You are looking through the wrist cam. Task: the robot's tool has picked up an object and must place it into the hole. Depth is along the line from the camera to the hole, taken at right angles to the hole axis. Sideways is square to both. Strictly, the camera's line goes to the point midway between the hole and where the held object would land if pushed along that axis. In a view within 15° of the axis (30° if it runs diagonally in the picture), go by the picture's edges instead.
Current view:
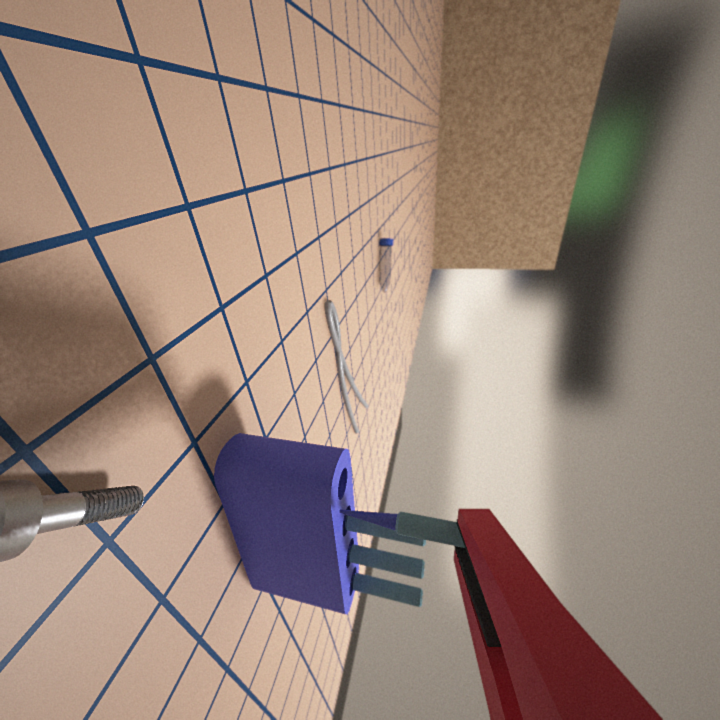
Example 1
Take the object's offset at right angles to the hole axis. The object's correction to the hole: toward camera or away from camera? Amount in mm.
Away from camera, 6 mm.
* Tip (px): [339, 511]
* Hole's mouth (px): [342, 483]
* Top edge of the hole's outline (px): [345, 467]
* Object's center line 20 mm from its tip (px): [389, 520]
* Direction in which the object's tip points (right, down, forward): [-0.97, -0.07, 0.25]
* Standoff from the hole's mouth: 2 mm
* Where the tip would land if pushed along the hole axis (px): [334, 510]
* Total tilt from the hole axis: 0 degrees
